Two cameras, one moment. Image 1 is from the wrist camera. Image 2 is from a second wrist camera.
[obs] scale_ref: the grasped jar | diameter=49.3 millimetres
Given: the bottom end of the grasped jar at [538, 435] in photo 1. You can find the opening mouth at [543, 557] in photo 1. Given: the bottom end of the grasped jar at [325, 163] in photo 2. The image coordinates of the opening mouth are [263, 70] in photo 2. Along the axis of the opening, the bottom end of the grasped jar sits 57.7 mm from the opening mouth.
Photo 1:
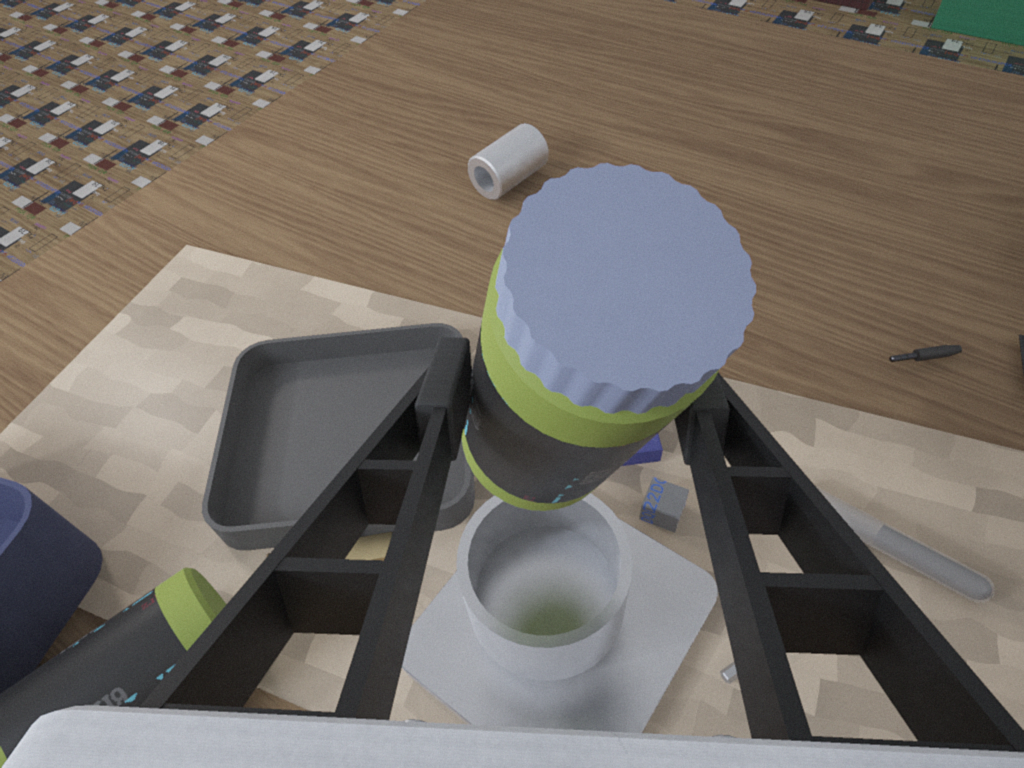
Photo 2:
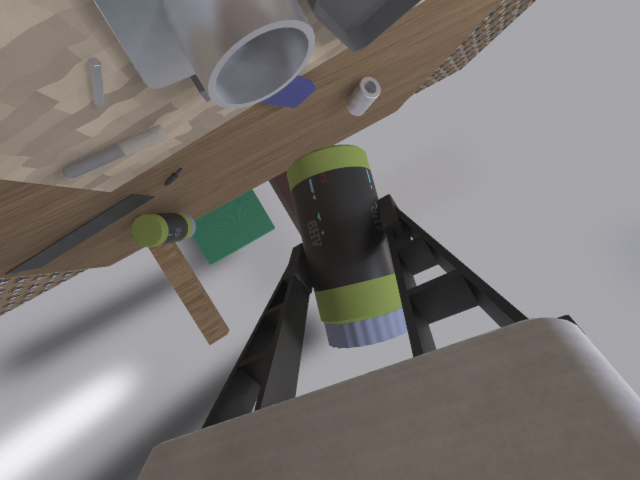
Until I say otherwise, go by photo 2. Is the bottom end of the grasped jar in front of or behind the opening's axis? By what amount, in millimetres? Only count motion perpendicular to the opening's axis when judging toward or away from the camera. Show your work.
Photo 2: leading end at [325, 163], opening at [263, 70]
Photo 1: leading end at [538, 435], opening at [543, 557]
Let g be the gap along the axis, d the offset away from photo 2's camera, and s the offset to the right in photo 2
s ≈ 4.6 mm
In photo 2 it looks 58.7 mm out along the axis: 0.89 g + 0.45 d - 0.01 s = 58.7
In photo 1 it looks 38.1 mm out along the axis: 0.4 g + 0.87 d + 0.28 s = 38.1
Solving: g = 58.1 mm, d = 15.6 mm
=> 15.6 mm behind

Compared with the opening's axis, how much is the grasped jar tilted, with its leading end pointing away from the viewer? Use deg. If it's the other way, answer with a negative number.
13

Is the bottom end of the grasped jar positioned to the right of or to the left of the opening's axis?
right

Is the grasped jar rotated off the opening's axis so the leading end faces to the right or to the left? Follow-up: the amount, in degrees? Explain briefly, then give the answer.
Leading end at [325, 163]
50 mm back along its center line: [345, 242]
If it were straight, that would be at [366, 233]
The difference has a component of 21.5 px to the left
At about 1.67 px/mm, that's 21.5 / 1.67 = 12.9 mm
Its tail end leans asin(12.9 / 50) = 15° that way, so its leading end points to the right
=> 15° right

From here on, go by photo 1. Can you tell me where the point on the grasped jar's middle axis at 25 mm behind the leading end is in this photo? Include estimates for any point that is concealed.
[552, 410]

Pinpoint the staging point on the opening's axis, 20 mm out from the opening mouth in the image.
[542, 534]

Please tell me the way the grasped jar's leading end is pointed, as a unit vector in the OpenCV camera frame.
[-0.13, 0.36, 0.92]

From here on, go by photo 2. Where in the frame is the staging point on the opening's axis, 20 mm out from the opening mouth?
[282, 103]

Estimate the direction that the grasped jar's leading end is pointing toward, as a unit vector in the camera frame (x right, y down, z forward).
[-0.23, -0.96, 0.13]

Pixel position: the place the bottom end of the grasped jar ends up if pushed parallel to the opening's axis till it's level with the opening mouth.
[277, 77]

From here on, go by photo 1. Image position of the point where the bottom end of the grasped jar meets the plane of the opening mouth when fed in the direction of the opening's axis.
[542, 517]
